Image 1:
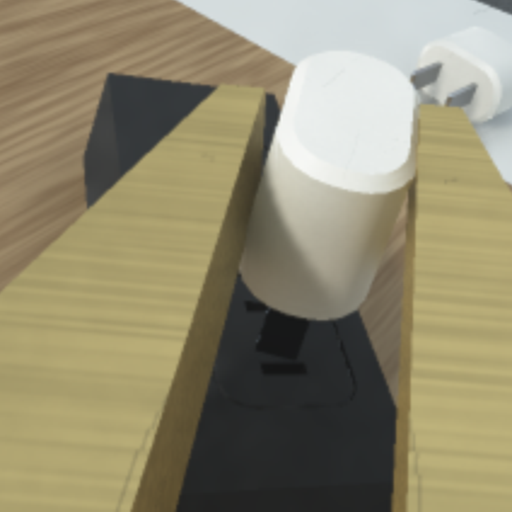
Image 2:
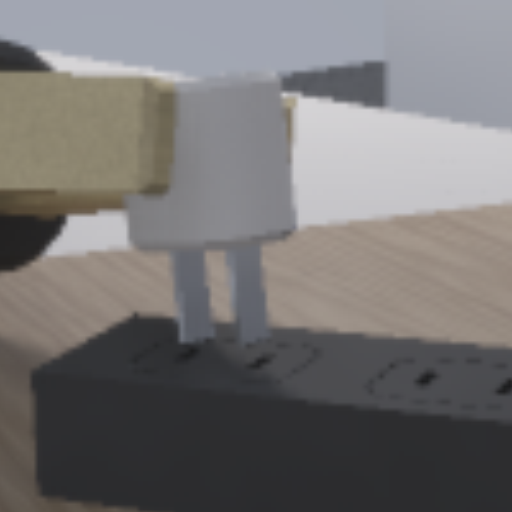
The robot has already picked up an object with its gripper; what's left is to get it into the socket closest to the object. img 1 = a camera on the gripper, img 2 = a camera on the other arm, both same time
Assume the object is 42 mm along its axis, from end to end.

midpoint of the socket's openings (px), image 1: (275, 336)
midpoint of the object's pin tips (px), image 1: (283, 319)
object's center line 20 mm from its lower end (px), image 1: (315, 225)
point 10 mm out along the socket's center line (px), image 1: (294, 284)
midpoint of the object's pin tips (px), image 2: (225, 342)
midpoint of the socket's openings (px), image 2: (224, 358)
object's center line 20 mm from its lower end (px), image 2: (210, 218)
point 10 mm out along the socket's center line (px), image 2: (222, 298)
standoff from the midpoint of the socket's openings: 3 mm
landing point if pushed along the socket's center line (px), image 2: (225, 360)
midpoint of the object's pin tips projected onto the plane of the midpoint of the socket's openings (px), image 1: (277, 333)
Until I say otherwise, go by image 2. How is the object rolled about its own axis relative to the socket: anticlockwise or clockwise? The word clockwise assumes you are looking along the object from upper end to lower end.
clockwise
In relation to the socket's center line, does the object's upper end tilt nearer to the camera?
no
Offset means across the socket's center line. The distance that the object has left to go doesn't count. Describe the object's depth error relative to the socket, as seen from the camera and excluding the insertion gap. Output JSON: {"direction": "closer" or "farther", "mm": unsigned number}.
{"direction": "closer", "mm": 1}
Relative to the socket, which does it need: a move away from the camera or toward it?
away
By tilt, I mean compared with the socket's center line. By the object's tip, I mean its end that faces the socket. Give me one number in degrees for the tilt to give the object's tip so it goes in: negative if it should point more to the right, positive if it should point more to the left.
+5.0°
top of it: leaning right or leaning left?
left
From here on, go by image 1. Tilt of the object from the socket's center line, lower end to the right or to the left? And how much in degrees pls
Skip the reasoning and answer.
1.0° right
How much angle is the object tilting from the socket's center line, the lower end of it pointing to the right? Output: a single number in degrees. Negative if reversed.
1.0
